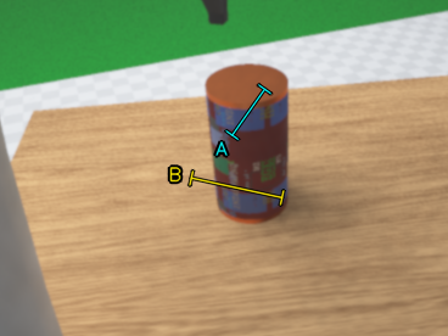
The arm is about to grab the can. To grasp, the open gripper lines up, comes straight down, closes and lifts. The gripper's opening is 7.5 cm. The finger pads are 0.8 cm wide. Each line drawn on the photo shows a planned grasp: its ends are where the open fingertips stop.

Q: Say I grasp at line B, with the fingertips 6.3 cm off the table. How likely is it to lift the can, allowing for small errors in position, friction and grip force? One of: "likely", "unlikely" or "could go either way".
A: unlikely
